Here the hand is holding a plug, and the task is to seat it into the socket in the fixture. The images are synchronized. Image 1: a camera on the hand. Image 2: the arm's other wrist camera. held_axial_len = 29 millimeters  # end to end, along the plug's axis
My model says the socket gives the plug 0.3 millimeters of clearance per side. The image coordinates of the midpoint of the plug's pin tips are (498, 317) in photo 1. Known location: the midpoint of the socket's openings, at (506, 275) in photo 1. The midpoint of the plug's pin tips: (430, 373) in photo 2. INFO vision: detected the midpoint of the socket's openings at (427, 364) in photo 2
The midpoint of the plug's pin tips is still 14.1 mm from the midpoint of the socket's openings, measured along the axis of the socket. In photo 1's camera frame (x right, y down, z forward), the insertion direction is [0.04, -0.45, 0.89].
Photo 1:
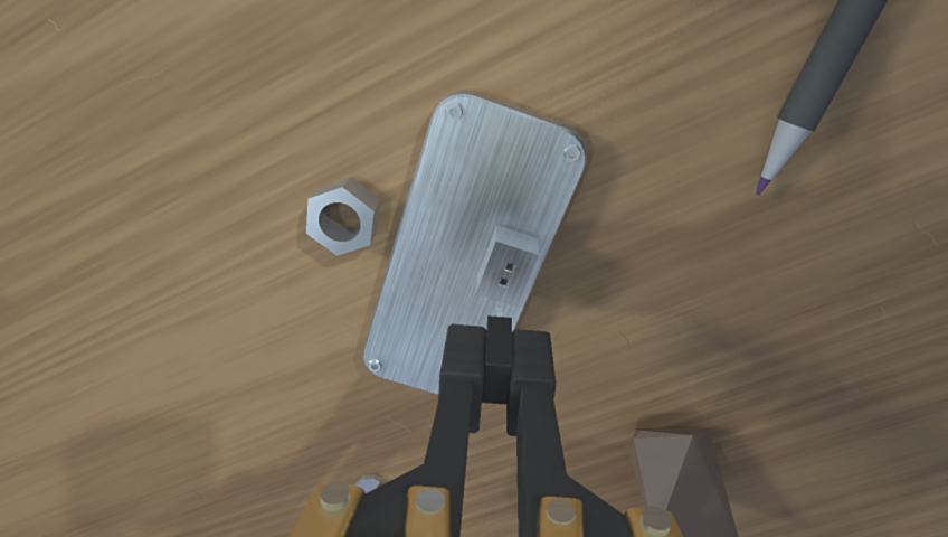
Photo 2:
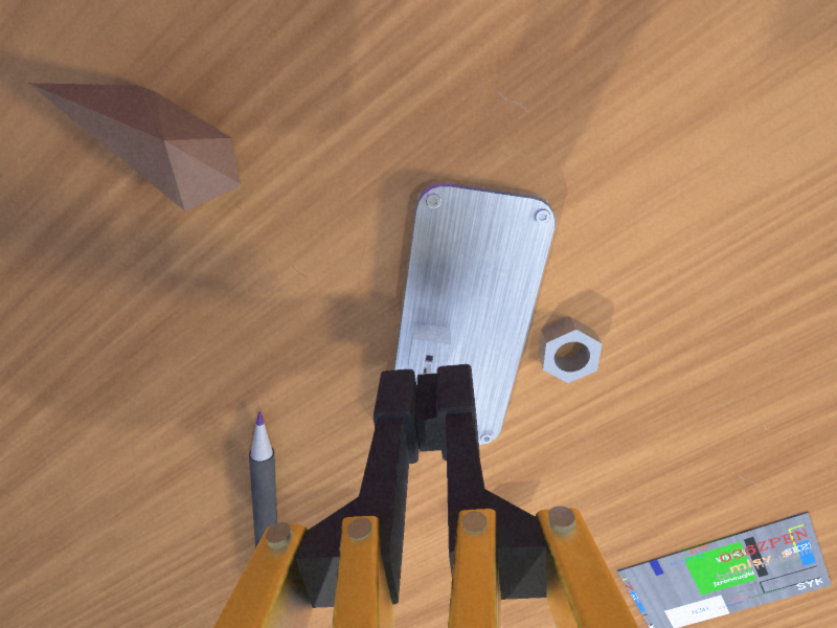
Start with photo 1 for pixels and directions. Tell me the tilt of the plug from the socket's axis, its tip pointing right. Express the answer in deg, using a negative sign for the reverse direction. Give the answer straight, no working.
0
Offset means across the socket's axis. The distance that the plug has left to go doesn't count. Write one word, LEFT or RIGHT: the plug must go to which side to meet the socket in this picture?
RIGHT
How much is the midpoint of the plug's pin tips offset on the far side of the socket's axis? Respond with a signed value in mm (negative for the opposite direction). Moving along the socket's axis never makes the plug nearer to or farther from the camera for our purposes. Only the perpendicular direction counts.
6
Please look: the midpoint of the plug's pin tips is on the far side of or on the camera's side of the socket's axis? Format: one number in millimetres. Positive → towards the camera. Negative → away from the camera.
-6
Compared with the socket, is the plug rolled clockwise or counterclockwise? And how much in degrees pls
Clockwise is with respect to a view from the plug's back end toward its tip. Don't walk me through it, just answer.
15° counterclockwise
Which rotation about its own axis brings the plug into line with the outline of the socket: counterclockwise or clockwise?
clockwise
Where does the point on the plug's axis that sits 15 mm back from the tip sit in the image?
(497, 349)
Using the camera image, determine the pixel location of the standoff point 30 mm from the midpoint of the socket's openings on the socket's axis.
(506, 332)
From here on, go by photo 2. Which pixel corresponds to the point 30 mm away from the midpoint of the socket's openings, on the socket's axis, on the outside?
(425, 421)
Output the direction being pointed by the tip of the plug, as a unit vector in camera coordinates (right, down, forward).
[0.04, -0.45, 0.89]
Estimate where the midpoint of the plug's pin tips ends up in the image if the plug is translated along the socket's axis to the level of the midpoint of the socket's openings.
(431, 350)
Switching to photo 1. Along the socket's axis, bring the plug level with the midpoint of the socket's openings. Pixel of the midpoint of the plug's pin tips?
(499, 291)
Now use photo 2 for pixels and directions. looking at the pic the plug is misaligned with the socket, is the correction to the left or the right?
to the left
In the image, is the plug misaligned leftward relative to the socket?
No
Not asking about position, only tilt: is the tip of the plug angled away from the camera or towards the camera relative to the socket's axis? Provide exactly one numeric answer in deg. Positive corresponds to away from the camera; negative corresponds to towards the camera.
0
